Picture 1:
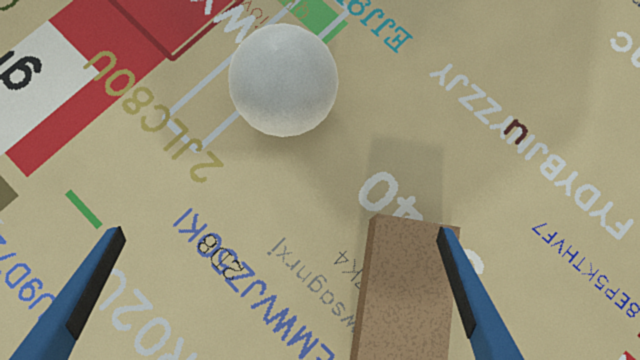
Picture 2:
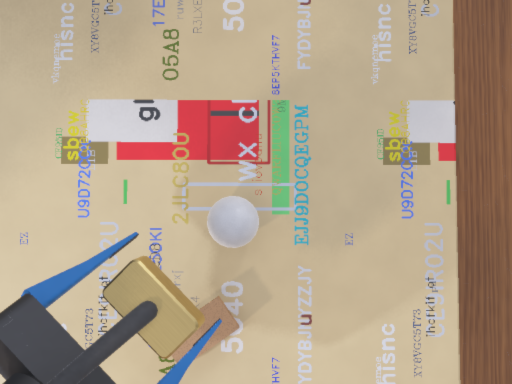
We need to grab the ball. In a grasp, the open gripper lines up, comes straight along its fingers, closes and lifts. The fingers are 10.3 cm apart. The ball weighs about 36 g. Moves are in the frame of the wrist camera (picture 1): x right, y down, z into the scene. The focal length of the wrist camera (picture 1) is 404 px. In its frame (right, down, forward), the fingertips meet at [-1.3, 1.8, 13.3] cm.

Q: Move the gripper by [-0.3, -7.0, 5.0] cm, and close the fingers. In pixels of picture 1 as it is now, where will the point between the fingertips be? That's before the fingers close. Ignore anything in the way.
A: [285, 64]

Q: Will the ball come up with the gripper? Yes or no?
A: Yes
